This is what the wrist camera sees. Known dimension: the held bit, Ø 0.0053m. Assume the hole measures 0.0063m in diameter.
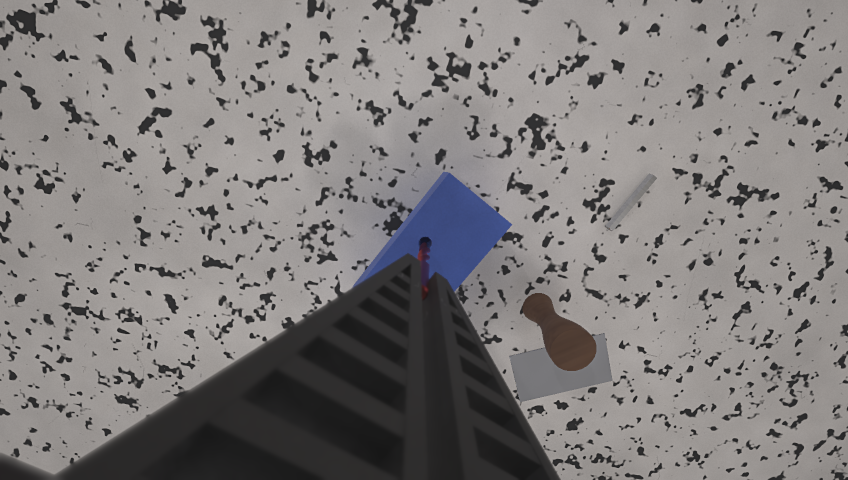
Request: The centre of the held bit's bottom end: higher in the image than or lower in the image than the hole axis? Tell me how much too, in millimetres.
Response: 2 mm lower
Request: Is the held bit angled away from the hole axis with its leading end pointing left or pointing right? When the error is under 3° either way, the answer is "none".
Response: none
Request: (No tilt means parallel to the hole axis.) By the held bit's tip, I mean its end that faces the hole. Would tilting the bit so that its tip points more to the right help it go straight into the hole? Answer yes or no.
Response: no
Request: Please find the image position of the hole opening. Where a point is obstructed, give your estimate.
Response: (425, 243)
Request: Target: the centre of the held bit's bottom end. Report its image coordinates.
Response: (425, 247)
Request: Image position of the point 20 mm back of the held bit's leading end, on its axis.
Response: (423, 257)
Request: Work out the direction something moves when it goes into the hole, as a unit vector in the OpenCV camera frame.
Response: [0.00, -0.21, 0.98]
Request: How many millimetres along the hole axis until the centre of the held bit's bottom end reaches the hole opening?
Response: Hard to tell from nearly end-on: roughly 0 to 15 mm. A look from the side would settle it.
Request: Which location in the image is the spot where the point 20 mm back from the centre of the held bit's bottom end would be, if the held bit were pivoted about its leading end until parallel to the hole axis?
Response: (425, 258)
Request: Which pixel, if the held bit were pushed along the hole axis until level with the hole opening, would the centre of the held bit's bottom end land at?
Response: (424, 246)
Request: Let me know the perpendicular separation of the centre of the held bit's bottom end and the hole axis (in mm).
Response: 2
